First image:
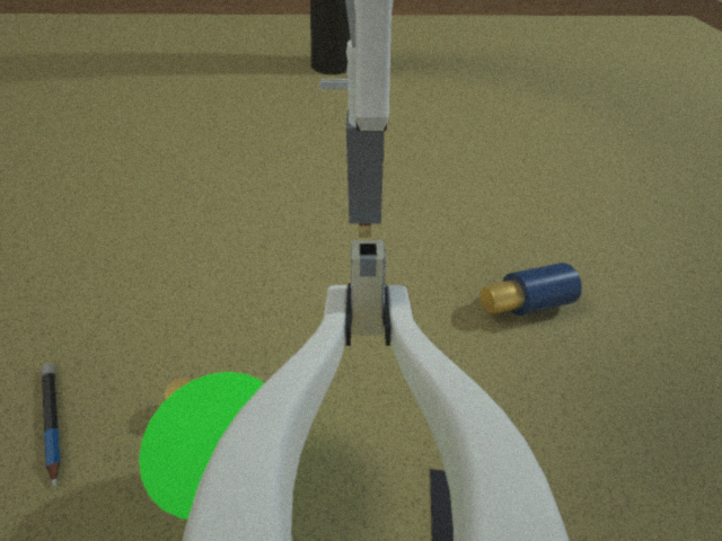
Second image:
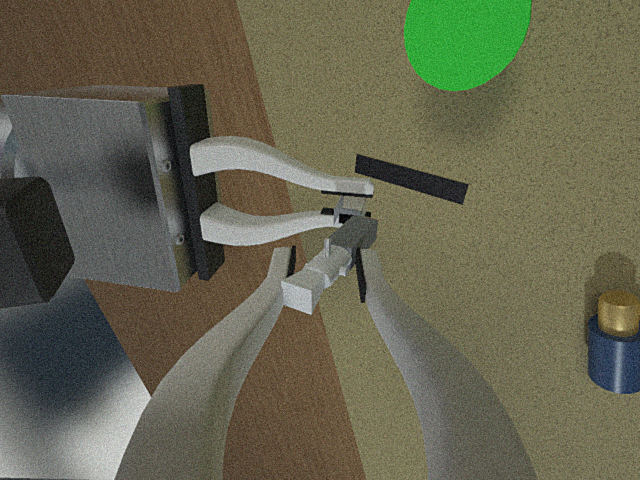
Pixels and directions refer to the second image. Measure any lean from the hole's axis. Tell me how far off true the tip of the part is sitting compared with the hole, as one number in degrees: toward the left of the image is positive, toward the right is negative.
-14°
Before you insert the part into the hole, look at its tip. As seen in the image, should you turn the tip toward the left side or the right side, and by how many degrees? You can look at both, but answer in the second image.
The left side, 14 degrees
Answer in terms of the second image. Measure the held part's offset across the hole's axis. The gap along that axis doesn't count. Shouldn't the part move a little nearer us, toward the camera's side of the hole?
No
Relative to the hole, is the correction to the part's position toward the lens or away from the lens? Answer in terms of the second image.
Away from the lens
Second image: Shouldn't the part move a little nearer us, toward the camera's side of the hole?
No
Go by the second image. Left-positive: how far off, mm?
-9 mm
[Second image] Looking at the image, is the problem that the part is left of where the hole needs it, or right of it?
It's right of it.
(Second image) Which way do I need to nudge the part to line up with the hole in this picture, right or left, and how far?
Left, 9 mm
